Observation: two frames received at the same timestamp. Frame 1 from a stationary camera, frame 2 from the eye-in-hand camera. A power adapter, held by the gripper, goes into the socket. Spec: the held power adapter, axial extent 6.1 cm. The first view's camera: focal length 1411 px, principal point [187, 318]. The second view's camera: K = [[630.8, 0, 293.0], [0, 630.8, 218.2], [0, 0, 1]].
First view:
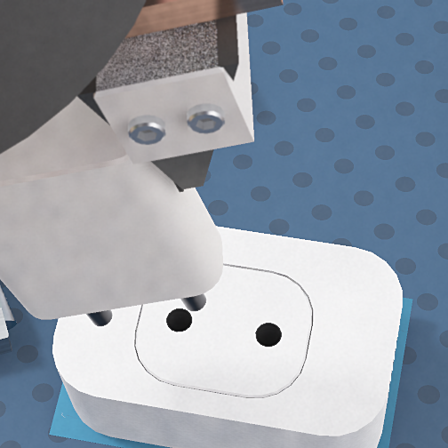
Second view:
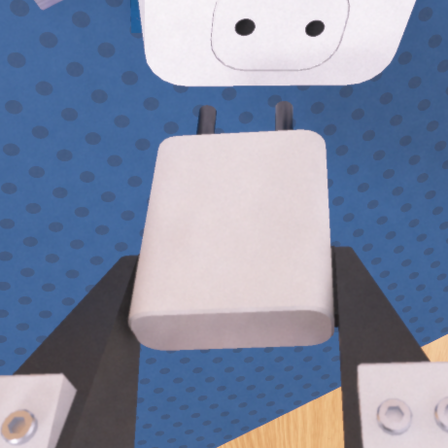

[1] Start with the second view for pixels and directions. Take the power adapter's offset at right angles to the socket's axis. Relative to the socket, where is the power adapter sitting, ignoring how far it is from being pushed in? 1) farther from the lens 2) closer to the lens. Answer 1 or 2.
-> 1

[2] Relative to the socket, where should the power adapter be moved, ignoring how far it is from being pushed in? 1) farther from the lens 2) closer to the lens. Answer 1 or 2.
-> 2

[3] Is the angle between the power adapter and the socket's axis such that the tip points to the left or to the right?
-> right

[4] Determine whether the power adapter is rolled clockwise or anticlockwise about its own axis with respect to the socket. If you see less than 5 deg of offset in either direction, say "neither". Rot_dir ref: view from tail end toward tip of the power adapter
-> anticlockwise

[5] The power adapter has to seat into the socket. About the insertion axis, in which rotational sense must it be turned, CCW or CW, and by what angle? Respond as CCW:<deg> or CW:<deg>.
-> CW:14

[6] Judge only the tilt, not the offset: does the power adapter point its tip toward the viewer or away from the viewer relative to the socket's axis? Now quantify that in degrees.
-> away, 5 deg

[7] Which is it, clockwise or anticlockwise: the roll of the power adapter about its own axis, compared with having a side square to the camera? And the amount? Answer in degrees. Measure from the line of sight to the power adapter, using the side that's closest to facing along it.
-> anticlockwise, 10 deg

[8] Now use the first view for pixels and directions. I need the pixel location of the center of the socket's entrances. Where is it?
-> [223, 327]

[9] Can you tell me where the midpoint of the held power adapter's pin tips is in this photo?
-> [149, 310]

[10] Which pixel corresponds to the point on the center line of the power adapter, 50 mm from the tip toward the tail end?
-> [56, 176]

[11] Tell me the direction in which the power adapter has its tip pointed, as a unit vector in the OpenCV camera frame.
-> [0.28, 0.43, 0.86]

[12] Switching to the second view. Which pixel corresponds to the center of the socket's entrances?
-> [280, 27]

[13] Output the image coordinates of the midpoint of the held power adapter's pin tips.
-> [246, 108]

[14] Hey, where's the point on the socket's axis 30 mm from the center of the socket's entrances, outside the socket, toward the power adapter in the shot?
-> [306, 107]

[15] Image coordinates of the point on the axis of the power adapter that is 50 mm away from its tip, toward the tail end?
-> [235, 279]

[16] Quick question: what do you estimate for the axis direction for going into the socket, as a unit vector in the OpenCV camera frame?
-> [-0.21, -0.80, 0.56]

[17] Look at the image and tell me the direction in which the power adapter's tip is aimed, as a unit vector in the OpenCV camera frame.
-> [0.00, -0.79, 0.61]

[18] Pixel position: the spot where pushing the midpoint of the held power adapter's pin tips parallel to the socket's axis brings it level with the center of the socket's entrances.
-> [232, 51]

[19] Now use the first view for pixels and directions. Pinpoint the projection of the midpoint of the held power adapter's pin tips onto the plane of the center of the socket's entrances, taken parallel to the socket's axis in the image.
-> [159, 352]

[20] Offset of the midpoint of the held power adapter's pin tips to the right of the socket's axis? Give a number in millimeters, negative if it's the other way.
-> -14
